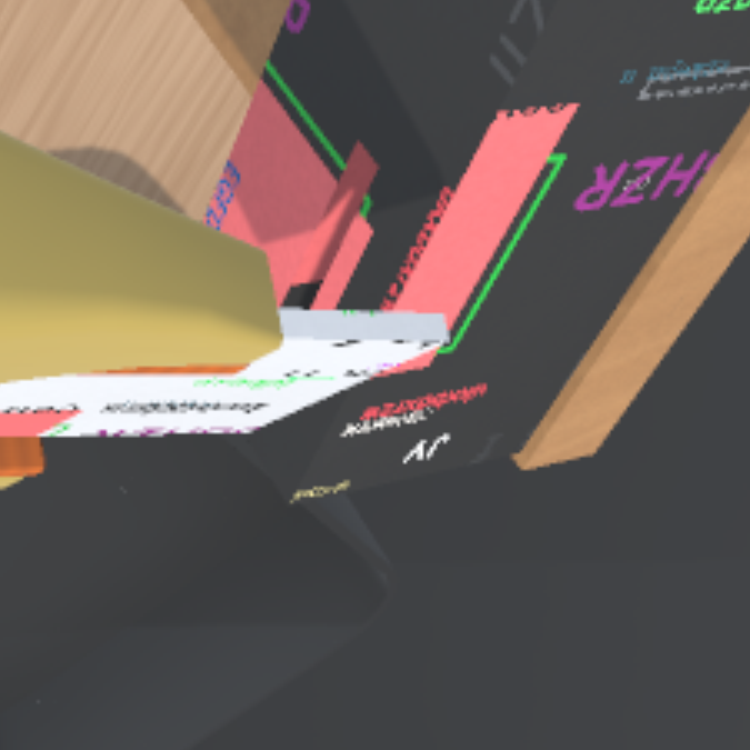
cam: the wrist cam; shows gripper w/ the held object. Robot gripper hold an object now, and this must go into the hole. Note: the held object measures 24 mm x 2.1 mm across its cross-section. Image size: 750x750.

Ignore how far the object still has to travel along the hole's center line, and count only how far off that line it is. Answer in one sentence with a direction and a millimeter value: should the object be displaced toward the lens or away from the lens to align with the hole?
It should be displaced 14.4 mm away from the lens.
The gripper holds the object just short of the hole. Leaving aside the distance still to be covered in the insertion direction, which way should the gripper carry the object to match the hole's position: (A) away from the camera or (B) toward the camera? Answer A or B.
A
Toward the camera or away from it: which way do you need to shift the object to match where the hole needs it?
Away
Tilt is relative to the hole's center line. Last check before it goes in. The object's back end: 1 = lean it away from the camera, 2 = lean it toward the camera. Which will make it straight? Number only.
1
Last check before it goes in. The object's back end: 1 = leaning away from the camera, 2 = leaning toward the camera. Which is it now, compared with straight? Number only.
2
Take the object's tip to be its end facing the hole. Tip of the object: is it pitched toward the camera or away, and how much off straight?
Away, 6°
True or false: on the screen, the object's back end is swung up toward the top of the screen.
True
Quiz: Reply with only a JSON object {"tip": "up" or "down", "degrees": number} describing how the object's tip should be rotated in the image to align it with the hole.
{"tip": "up", "degrees": 9}
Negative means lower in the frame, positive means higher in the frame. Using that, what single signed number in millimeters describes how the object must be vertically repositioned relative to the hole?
+9.3 mm
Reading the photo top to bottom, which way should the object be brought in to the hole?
Toward the top
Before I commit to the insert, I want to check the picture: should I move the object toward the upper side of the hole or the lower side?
Move it toward the upper side in the picture.
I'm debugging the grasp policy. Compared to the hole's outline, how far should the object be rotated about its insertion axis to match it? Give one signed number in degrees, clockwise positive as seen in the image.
-26°
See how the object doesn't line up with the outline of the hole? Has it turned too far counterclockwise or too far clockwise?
clockwise
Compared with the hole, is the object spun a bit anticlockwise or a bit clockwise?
clockwise
